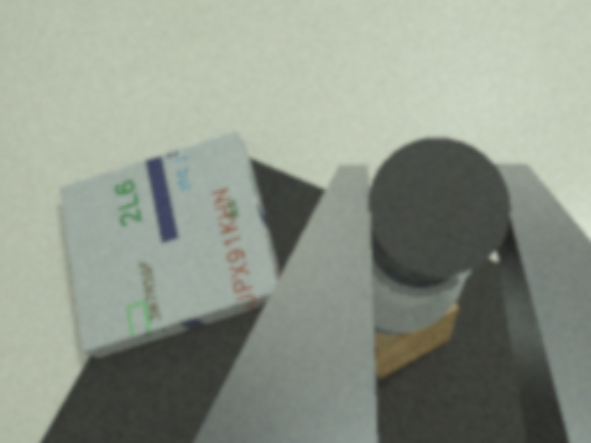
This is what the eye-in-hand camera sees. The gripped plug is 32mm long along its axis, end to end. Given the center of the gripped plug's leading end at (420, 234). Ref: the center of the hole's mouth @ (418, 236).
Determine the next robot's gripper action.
It's lined up and straight, so push it straight in.
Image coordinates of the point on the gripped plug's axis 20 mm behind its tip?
(430, 217)
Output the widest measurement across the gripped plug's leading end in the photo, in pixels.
89
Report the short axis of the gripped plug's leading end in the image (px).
86
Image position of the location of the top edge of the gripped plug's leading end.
(418, 191)
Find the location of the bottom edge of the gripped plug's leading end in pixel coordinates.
(422, 278)
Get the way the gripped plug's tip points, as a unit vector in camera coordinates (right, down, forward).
[0.06, 0.23, 0.97]
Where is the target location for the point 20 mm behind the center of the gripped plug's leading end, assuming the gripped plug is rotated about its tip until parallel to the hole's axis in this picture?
(430, 217)
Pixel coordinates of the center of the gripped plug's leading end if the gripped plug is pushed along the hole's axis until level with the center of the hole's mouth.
(418, 237)
